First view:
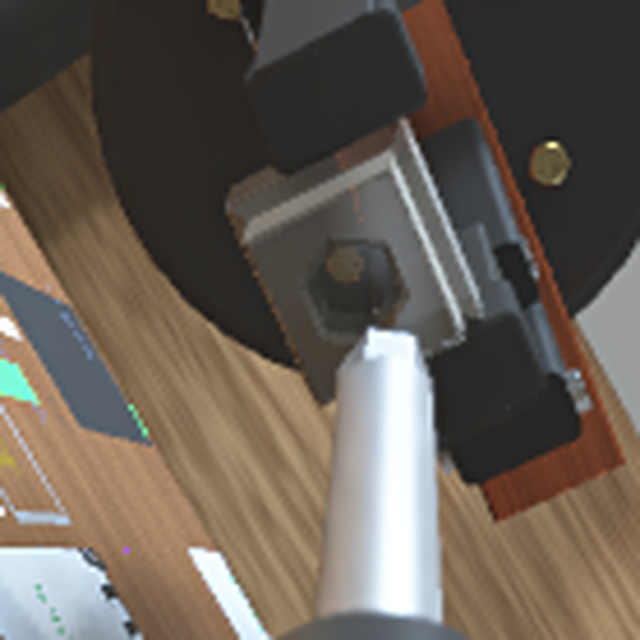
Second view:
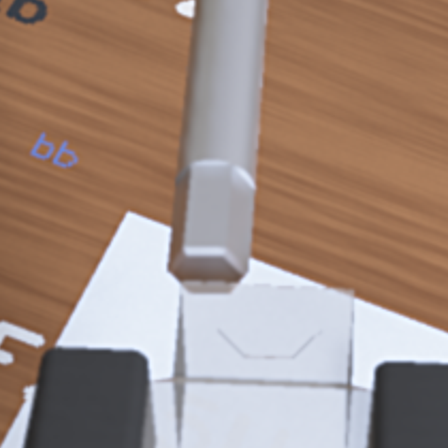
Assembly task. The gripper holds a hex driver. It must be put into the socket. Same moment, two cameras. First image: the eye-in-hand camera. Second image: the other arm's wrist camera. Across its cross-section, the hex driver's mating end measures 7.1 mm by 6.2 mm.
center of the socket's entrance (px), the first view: [354, 292]
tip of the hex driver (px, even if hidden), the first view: [385, 372]
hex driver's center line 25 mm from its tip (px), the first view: [382, 461]
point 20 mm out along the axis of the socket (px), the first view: [352, 350]
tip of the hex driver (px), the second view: [207, 275]
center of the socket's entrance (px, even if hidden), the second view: [267, 329]
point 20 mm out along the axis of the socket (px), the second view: [277, 153]
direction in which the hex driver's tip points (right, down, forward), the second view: [0.02, 0.82, -0.57]
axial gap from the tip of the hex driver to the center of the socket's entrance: 0.5 cm
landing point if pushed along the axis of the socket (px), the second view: [203, 325]
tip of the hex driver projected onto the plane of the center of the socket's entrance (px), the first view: [385, 356]

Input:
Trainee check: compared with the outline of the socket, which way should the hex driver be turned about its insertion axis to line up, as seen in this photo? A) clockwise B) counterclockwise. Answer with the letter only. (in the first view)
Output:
B

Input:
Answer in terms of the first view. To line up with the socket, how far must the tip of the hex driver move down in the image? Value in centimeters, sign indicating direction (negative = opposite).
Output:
-0.5

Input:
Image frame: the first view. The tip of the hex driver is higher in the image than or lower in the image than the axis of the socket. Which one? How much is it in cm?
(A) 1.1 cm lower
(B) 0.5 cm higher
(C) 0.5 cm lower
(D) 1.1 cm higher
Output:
C
